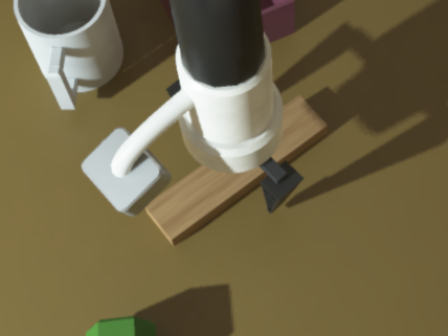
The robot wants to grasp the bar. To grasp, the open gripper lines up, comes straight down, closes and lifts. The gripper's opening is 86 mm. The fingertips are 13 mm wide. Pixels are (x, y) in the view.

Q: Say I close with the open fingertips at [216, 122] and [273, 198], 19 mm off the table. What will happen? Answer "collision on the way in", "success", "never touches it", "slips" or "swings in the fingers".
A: never touches it
